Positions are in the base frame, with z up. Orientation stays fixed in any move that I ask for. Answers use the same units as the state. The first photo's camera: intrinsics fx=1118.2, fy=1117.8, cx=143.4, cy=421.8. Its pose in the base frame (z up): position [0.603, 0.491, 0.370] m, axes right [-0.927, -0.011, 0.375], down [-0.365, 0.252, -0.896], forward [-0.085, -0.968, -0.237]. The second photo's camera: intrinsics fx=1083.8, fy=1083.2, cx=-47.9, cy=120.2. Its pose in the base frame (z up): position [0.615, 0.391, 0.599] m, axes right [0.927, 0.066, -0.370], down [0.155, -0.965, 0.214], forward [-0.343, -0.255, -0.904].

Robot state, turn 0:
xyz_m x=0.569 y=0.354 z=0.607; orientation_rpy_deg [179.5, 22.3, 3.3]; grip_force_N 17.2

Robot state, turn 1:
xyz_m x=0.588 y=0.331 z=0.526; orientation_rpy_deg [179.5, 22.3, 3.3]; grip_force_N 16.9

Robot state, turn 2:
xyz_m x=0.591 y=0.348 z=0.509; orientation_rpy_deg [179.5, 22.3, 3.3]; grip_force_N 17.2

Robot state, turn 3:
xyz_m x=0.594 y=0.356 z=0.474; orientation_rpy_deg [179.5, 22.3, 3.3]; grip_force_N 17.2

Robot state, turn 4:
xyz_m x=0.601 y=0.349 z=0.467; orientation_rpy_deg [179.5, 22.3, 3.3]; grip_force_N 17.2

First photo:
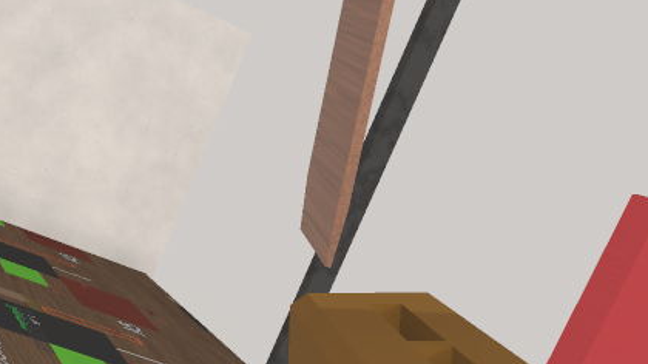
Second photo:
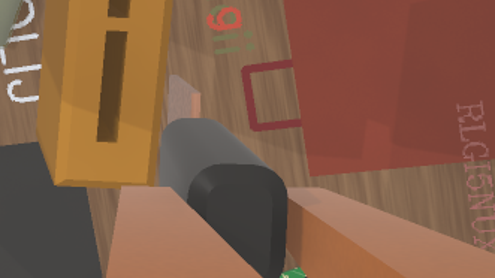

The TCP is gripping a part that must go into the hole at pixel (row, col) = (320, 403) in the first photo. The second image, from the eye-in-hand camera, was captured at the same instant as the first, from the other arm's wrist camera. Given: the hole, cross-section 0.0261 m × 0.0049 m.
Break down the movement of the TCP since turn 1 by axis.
x=0.013 y=0.018 z=-0.059

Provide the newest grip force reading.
17.2 N

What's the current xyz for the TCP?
x=0.601 y=0.349 z=0.467

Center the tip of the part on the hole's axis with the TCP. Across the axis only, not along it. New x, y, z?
x=0.590 y=0.355 z=0.471
